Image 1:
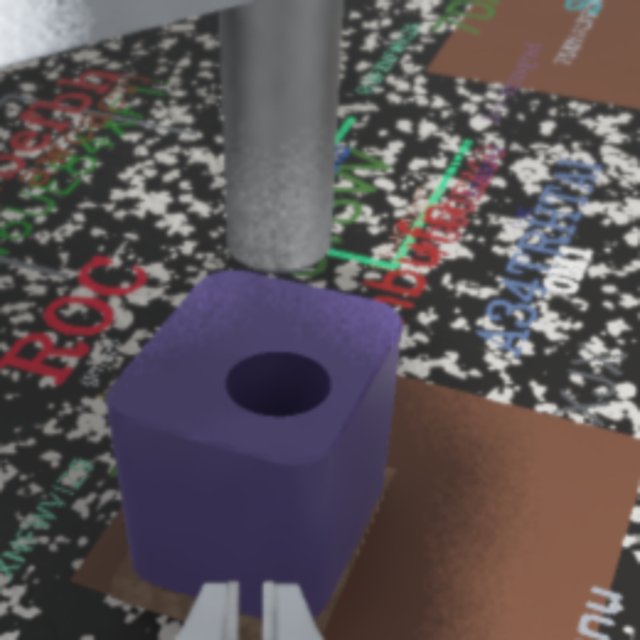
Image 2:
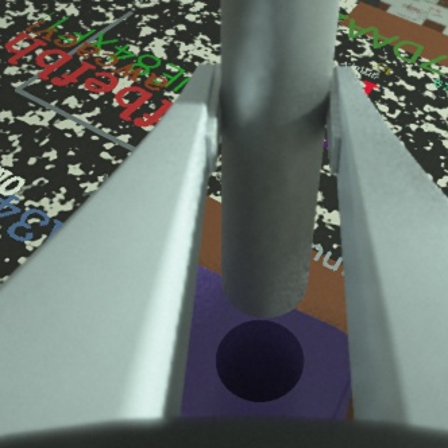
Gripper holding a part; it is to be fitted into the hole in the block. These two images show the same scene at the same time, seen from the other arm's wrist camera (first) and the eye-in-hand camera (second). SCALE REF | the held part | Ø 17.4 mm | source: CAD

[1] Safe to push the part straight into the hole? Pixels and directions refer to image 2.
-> Yes. It's lined up and straight, so push it straight in.
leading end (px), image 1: (278, 250)
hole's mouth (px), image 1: (278, 383)
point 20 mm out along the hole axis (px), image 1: (279, 288)
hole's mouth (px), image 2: (260, 358)
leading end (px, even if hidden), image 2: (264, 284)
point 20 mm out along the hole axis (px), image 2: (263, 305)
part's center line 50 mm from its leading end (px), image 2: (275, 90)
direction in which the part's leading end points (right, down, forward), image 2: [-0.06, 0.81, 0.58]
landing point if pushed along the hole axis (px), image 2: (260, 359)
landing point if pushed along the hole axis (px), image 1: (277, 383)
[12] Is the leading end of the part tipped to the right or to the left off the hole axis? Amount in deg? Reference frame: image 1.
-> 0.0°
